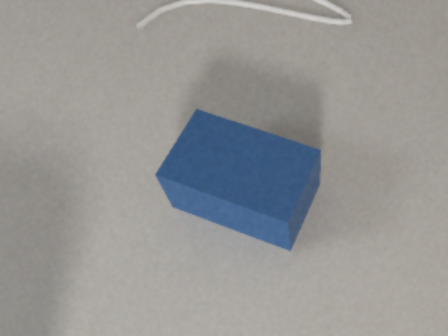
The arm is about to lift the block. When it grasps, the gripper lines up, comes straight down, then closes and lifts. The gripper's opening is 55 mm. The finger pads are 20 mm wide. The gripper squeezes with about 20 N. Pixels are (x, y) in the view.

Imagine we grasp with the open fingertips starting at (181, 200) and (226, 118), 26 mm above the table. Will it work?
Yes
